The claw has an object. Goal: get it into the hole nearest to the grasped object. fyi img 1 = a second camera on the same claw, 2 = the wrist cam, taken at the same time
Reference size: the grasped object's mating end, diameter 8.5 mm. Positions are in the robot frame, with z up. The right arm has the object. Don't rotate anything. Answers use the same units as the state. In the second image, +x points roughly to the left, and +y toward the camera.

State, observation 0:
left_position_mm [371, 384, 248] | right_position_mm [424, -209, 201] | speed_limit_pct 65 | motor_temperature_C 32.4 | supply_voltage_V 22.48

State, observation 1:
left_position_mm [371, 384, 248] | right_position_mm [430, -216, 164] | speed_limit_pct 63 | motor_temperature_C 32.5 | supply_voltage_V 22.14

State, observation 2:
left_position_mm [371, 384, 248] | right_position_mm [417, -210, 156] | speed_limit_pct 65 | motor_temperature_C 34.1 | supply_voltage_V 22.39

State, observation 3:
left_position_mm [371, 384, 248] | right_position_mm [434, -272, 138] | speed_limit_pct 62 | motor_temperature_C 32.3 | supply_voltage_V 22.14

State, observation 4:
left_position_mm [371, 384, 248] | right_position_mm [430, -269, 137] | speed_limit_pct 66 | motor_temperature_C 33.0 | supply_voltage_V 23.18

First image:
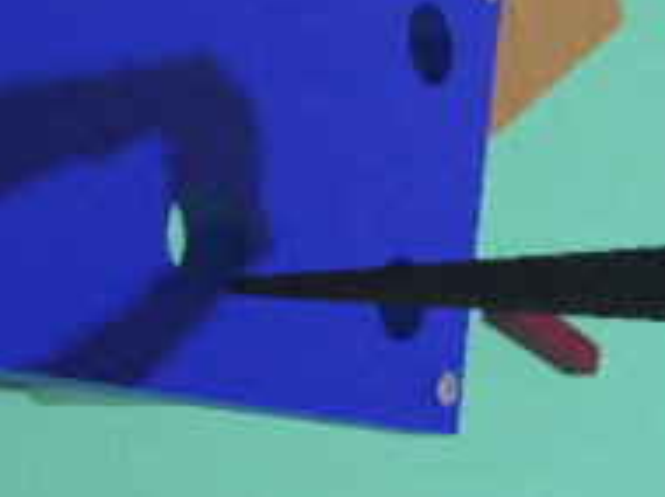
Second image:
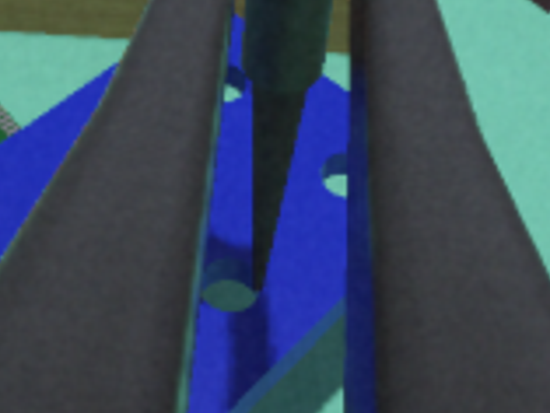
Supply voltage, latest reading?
23.18 V
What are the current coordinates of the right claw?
[430, -269, 137]
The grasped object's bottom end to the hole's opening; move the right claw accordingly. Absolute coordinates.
[434, -271, 135]
